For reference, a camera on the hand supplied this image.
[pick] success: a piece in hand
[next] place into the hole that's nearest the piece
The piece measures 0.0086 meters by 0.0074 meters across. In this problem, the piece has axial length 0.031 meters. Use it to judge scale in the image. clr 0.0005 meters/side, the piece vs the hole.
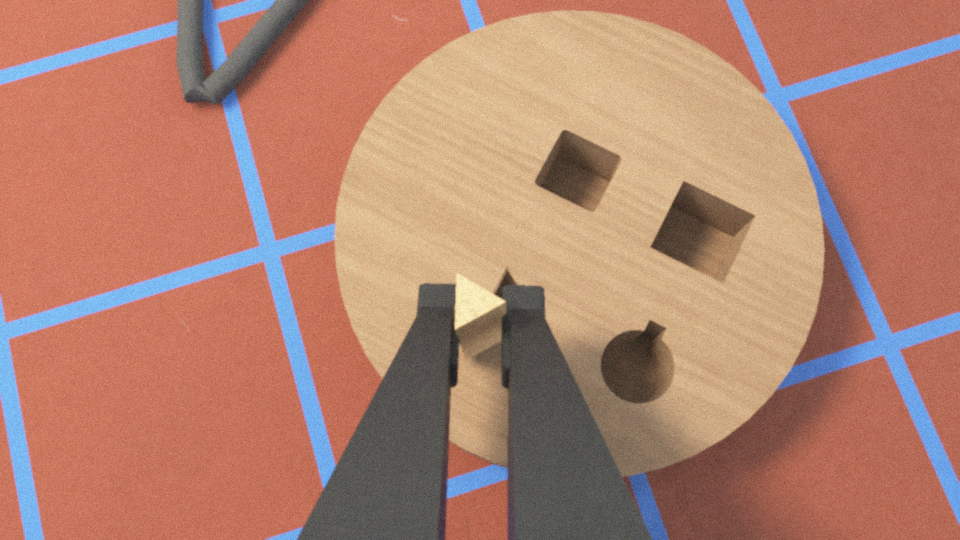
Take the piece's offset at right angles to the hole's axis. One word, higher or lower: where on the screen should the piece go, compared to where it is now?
higher
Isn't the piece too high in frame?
No
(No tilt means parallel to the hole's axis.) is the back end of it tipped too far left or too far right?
left
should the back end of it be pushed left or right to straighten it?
right
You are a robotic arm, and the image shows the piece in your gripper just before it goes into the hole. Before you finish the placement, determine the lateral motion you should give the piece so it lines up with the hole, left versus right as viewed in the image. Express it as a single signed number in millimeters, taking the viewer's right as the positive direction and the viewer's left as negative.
+5.5 mm
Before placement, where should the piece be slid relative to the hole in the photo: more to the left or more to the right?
It should be slid more to the right.
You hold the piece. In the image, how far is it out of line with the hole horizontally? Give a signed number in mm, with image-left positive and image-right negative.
+5.5 mm
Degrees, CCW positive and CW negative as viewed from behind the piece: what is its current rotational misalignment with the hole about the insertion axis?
27°
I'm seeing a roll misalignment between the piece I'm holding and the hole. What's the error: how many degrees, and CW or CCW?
27° CCW
